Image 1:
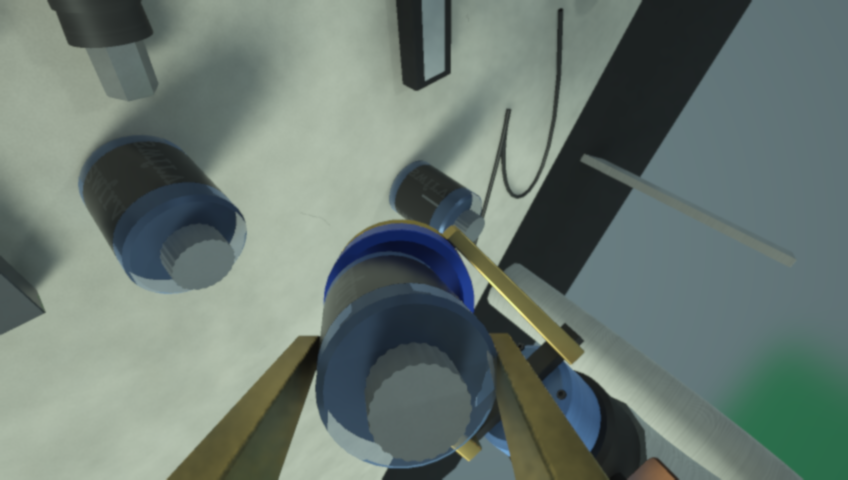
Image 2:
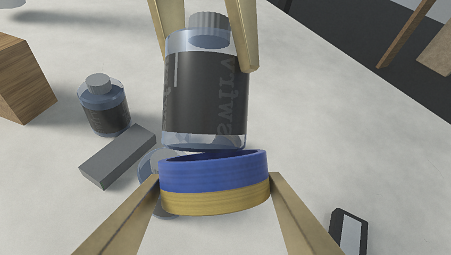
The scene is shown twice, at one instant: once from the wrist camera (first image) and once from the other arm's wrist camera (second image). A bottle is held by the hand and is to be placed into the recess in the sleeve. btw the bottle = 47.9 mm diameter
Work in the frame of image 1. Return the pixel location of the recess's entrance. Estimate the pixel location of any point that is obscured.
[399, 303]
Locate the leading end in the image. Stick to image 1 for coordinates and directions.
[386, 311]
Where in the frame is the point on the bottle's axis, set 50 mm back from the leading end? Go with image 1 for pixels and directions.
[406, 369]
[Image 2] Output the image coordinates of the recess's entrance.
[212, 155]
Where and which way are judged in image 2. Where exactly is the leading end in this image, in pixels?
[204, 147]
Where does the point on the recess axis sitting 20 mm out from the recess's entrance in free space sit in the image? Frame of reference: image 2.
[209, 119]
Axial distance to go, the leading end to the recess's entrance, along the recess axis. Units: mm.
4.7 mm
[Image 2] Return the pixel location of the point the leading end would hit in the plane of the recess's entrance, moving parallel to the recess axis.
[204, 155]
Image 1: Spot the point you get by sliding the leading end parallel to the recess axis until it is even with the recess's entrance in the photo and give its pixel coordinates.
[387, 307]
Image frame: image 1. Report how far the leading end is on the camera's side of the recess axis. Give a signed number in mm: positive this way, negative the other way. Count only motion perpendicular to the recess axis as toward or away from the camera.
-1.8
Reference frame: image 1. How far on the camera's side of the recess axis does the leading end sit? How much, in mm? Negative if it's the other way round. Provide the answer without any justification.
-1.8
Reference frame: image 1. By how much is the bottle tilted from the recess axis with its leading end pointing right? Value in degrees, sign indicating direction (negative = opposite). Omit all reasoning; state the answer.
-8
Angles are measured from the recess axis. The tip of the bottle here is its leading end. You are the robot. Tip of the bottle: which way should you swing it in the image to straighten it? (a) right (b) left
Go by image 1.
a
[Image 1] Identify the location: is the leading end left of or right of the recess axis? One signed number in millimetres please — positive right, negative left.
-4.9
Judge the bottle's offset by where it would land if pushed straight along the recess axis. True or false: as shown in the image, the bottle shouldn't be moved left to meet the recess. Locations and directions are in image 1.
True
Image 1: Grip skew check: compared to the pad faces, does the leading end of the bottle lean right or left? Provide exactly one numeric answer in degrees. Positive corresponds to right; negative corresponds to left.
-11
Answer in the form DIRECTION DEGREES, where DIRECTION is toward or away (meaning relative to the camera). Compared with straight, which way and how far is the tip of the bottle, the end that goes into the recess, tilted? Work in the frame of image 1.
away 4
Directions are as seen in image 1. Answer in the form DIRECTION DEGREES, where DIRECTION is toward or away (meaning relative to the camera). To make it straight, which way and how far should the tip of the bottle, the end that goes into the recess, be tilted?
toward 4
